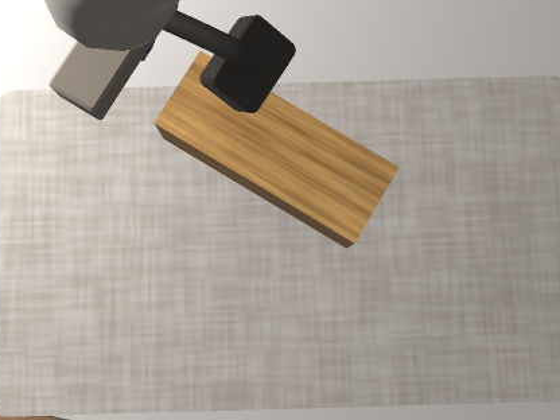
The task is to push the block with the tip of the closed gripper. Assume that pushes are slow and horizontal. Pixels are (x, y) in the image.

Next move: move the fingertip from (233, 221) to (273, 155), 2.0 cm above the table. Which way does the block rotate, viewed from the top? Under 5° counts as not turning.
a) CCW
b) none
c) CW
b
